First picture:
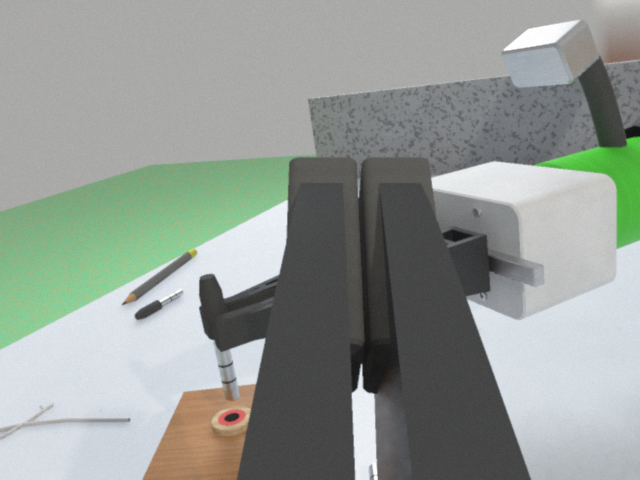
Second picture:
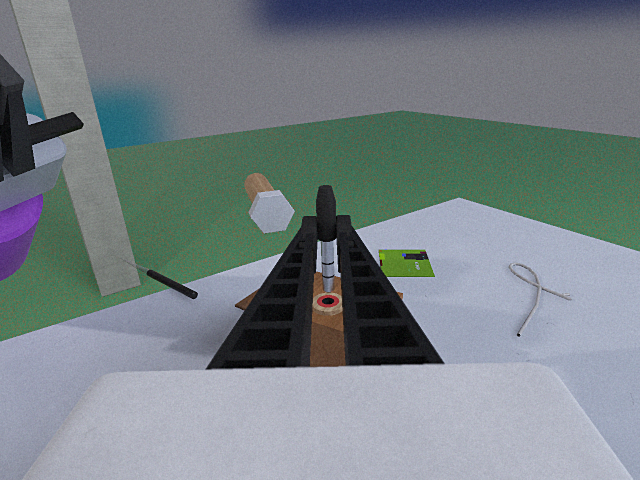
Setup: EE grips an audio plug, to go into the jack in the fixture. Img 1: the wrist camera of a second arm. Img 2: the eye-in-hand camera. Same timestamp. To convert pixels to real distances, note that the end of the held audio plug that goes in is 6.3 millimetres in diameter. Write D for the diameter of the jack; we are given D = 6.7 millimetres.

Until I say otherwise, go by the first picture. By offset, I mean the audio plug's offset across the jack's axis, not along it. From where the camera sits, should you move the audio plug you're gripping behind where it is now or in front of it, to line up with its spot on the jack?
In front
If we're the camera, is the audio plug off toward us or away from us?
away from us
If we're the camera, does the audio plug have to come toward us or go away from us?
toward us
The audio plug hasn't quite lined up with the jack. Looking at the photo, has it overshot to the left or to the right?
It has overshot to the right.
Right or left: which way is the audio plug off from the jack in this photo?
It's off to the right.
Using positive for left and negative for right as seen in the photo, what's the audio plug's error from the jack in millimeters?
-2.0 mm
